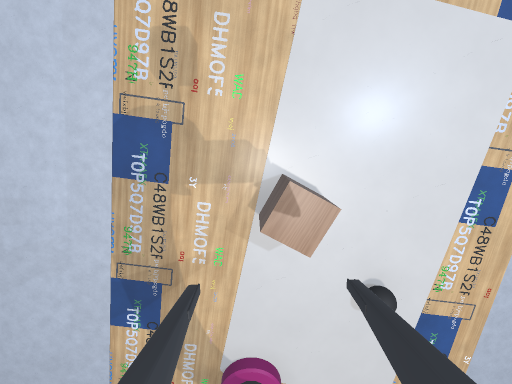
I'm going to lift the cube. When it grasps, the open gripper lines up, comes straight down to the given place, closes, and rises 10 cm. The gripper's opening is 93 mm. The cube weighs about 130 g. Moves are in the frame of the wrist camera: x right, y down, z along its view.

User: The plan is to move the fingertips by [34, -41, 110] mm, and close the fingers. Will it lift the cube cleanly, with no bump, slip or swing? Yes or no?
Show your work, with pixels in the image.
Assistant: Open fingertips: [254, 209] and [337, 206]
Their height above the table: 35 mm
Way in: clear.
The fingers overlap it by 26 mm from their tips.
Width at the pads: 73 mm
Once gripped, the pads press on it about 25° from head-on.
Weight: about 130 g
Center of mass: [295, 212], 7 mm horizontally from the middle of where it's gripped
The pads can hold that.
Answer: Yes

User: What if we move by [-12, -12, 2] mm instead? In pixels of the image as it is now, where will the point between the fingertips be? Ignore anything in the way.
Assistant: [254, 265]

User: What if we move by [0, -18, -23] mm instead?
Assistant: [276, 270]

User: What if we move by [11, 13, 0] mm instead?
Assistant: [291, 305]

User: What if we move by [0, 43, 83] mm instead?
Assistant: [267, 294]
